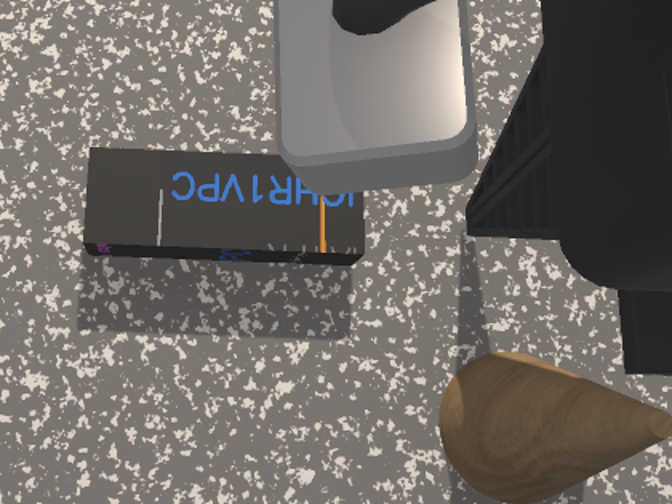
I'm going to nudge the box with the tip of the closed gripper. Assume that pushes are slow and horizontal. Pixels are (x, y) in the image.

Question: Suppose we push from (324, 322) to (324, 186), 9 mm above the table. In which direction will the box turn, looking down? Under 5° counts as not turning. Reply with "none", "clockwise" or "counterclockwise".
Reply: counterclockwise
